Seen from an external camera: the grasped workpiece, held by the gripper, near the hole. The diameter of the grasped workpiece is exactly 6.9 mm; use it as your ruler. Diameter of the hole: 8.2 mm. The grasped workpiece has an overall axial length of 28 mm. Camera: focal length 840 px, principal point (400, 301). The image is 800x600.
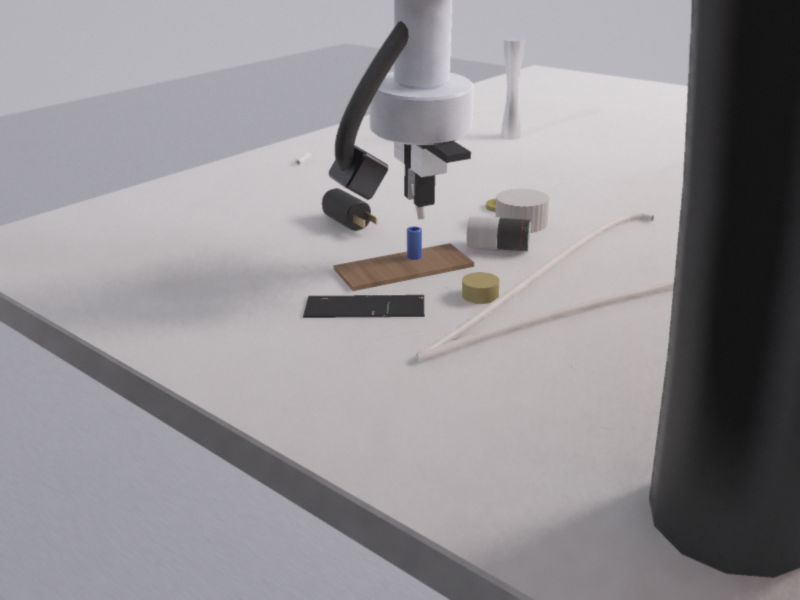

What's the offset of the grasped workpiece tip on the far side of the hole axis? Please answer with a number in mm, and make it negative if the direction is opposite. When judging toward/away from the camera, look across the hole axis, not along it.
3
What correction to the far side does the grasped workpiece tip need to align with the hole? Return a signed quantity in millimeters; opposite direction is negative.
-3
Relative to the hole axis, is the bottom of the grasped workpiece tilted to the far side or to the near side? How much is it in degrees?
Unclear from this view: probably between 12.0° to the near side and 17.0° to the far side. A closer look or another angle would help.
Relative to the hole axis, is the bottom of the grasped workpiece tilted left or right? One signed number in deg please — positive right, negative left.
9.5
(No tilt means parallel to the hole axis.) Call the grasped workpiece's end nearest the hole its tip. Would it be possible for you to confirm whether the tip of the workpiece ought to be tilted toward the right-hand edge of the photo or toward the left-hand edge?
It ought to be tilted toward the left-hand edge.
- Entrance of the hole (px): (414, 228)
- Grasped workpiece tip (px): (421, 217)
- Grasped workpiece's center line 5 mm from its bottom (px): (420, 212)
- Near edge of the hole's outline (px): (414, 230)
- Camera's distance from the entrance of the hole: 66.7 cm
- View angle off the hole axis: 68.1°
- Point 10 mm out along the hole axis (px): (414, 217)
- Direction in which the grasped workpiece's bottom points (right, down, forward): [0.19, 0.86, 0.48]
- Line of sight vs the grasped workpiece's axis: 66.4°
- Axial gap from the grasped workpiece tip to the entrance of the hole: 8 mm
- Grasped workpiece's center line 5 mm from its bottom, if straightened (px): (421, 211)
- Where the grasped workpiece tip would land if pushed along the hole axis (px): (421, 227)
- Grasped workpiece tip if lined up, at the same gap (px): (414, 219)
